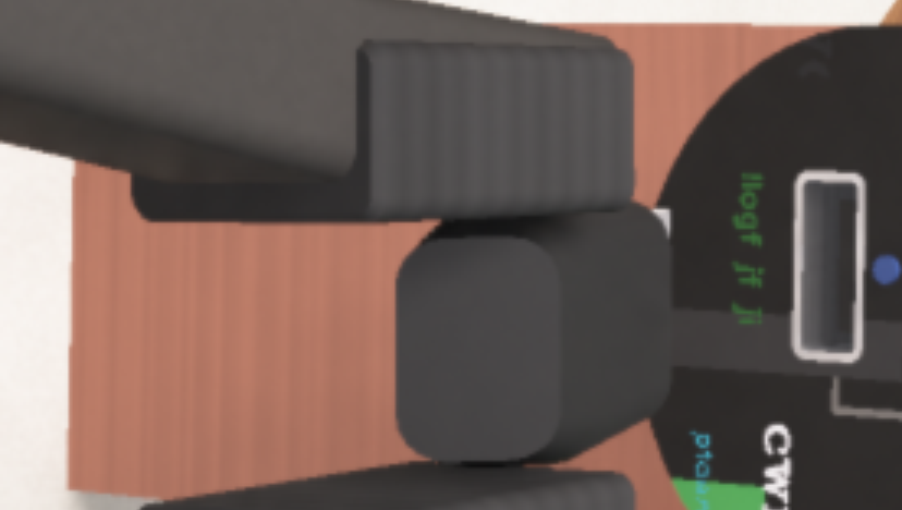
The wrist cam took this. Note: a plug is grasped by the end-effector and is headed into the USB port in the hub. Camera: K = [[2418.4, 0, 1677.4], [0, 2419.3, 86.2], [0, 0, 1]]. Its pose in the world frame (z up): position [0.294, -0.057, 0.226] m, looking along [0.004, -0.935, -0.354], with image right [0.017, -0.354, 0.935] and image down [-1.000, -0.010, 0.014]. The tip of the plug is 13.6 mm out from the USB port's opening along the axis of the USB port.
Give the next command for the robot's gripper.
Swing the plug's rear end 3° toward the top of the picture and 31° further from the camera, pivoting on its leading end. Move the plug 1 mm toward the top of the picture and 5 mm nearer to the camera. Then push it straight in.

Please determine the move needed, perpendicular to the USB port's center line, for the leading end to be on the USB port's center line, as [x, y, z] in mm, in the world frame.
[1.5, 0.0, 4.6]

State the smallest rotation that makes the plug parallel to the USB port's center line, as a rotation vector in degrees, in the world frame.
[-31, 0, 0]

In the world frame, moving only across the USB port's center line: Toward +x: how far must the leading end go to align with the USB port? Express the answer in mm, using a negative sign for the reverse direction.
2
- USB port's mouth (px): (828, 266)
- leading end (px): (636, 297)
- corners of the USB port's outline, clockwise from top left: (803, 179), (858, 181), (854, 354), (800, 350)
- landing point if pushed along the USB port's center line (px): (777, 284)
